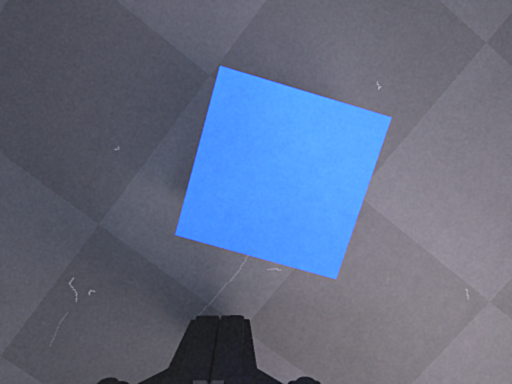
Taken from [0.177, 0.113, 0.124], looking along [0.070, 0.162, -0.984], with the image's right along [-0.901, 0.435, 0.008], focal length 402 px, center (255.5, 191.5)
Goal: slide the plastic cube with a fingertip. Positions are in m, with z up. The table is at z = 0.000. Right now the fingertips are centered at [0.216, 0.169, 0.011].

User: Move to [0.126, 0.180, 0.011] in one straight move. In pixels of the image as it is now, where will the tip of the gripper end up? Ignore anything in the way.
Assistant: [507, 250]

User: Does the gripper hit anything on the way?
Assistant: No.
